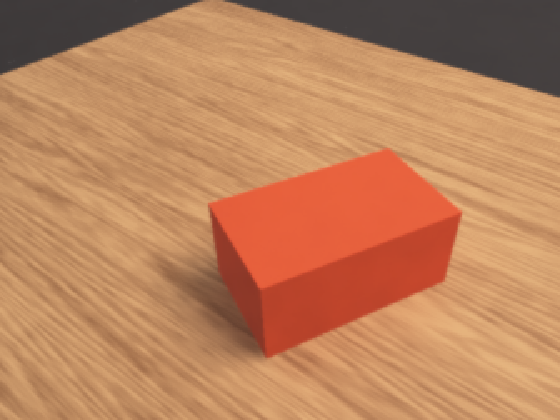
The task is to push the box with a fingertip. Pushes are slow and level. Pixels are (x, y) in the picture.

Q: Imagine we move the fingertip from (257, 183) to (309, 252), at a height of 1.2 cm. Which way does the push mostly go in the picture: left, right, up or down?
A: down

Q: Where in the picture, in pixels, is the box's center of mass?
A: (332, 244)

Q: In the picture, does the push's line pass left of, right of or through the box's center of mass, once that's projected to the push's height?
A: Left of it

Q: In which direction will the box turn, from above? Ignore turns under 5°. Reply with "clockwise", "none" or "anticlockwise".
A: anticlockwise
